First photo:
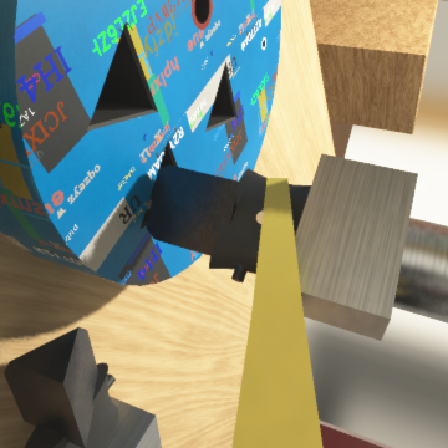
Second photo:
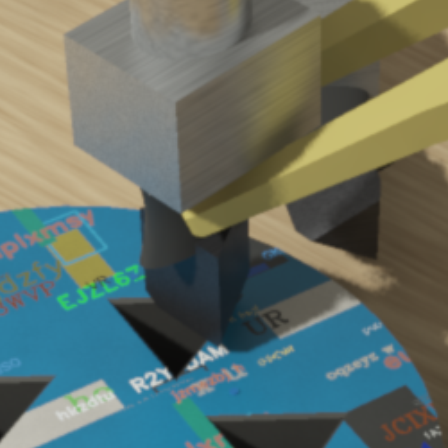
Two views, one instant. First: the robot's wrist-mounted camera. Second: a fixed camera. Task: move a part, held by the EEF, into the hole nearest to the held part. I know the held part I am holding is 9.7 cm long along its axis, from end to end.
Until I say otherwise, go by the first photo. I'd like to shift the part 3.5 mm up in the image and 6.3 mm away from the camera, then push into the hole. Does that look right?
No. Roll the part 13° clockwise, as seen from its tail end. Then make that move, and slide it straight in.
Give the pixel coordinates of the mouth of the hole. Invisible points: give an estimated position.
(167, 188)
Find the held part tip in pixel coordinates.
(161, 197)
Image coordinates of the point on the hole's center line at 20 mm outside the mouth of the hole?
(216, 200)
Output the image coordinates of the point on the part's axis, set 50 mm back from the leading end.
(299, 234)
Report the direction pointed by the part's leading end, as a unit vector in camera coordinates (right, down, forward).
[-0.94, -0.20, 0.27]
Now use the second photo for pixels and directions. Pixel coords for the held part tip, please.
(206, 315)
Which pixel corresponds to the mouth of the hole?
(175, 324)
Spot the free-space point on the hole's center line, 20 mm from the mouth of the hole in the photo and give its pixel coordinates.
(172, 260)
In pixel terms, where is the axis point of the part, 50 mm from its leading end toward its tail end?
(198, 143)
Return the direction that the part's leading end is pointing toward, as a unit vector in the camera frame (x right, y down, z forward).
[0.01, 0.73, 0.69]
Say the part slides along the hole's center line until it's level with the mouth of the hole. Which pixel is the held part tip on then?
(206, 322)
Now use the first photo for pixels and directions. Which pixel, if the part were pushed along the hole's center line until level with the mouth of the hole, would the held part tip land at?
(155, 196)
